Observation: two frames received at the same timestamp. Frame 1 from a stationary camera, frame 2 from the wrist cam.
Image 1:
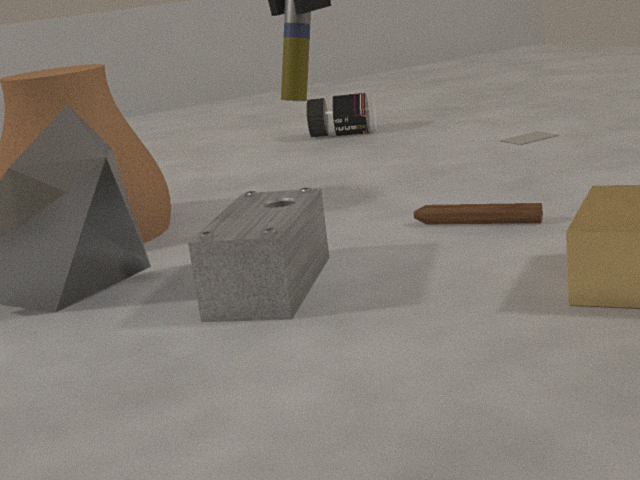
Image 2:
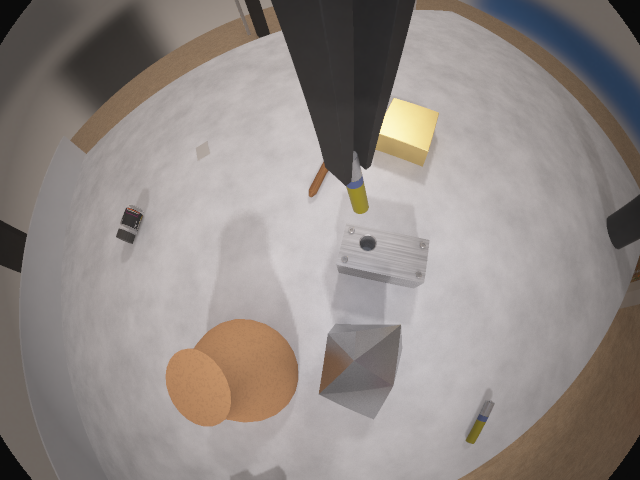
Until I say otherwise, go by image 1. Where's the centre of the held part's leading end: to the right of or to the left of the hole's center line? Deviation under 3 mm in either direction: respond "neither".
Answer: Right

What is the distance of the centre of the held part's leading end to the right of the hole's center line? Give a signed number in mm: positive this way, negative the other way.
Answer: 10.7

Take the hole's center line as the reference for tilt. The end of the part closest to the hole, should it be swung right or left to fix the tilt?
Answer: It should be swung right.

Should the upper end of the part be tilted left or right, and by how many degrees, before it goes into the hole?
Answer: Left, 10 degrees
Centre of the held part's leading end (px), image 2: (360, 207)
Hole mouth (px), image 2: (367, 242)

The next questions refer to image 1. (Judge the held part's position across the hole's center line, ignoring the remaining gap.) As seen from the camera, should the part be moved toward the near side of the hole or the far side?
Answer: near

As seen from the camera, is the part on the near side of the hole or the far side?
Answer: far
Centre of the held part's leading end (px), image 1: (293, 101)
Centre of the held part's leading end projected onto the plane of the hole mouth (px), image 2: (359, 230)
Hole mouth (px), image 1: (280, 202)
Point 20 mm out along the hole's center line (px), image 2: (369, 233)
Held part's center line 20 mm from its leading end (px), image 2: (355, 187)
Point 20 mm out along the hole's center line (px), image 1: (273, 154)
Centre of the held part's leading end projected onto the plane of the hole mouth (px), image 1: (305, 196)
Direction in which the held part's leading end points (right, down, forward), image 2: [0.29, 0.48, 0.83]
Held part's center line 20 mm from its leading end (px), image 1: (296, 50)

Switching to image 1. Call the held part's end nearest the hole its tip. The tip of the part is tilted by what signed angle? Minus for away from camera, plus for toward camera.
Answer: +9°

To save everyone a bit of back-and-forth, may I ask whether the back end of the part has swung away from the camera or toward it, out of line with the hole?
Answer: Away
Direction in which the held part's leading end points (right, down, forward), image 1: [-0.05, 0.99, 0.13]

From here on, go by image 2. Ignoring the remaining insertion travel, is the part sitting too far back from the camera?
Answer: Yes.
